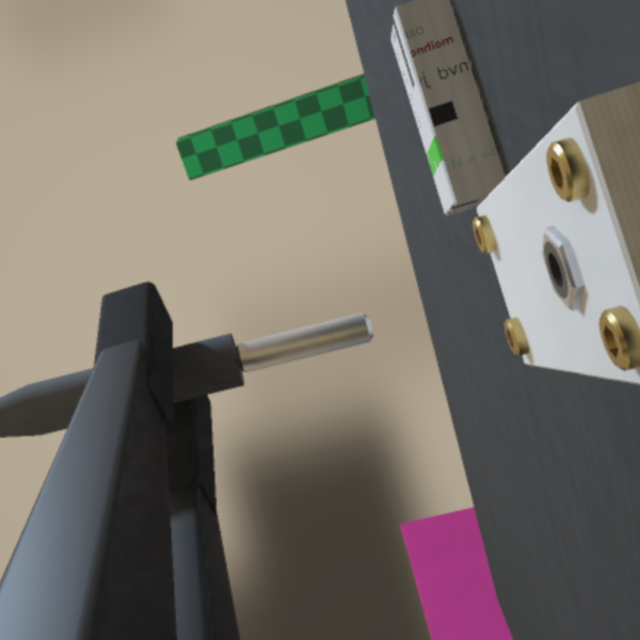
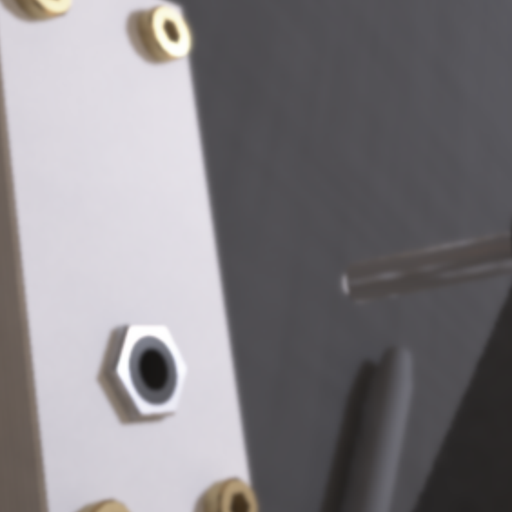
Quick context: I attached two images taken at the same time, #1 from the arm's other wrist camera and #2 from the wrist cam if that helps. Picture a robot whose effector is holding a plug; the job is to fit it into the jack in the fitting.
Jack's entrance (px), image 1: (555, 270)
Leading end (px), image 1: (370, 326)
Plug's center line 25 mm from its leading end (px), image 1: (187, 371)
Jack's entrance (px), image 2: (153, 369)
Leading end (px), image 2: (350, 283)
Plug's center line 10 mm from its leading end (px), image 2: (446, 265)
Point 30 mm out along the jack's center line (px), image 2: (422, 293)
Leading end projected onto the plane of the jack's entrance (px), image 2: (146, 342)
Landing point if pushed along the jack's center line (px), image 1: (551, 275)
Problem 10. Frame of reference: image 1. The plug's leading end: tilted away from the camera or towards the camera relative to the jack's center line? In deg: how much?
Away, 4 degrees
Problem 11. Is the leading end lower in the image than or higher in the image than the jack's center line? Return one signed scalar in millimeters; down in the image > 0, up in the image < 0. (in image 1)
0.5
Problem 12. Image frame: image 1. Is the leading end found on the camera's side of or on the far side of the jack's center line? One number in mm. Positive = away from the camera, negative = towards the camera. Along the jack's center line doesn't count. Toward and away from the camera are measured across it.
2.7
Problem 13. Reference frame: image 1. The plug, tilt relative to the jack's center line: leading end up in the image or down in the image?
Down
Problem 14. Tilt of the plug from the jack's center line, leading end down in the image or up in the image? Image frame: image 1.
Down
